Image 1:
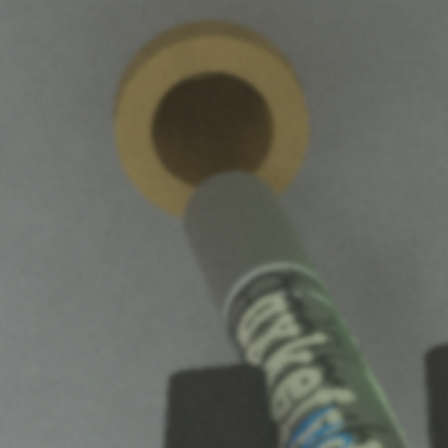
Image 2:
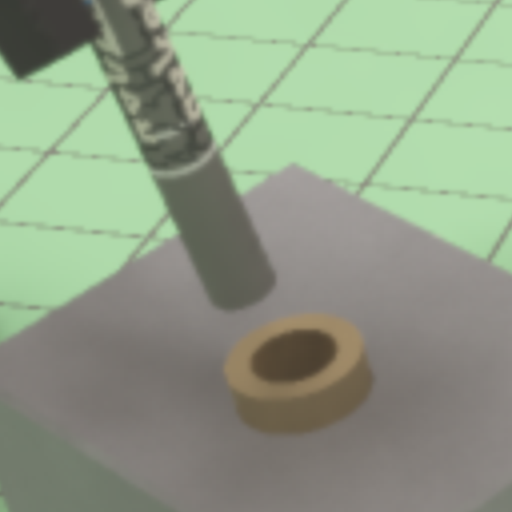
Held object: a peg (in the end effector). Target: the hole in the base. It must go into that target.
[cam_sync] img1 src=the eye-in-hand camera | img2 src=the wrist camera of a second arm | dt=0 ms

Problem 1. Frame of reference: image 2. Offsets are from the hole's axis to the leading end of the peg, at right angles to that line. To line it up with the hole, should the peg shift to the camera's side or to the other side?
the camera's side
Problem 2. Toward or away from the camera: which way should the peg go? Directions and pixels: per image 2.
Toward the camera
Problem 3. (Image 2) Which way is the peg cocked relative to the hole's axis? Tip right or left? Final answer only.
Right
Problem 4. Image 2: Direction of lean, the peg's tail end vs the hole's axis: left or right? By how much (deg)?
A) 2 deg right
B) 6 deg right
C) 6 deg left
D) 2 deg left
C
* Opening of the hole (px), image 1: (212,130)
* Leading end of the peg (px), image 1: (232,218)
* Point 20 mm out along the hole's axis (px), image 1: (229,225)
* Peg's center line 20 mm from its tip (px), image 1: (287,334)
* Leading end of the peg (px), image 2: (242,287)
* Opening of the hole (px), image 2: (293,356)
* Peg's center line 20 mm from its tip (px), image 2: (169,128)
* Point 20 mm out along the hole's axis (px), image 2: (244,190)
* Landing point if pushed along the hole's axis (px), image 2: (261,347)
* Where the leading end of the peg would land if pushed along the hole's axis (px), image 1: (226,184)
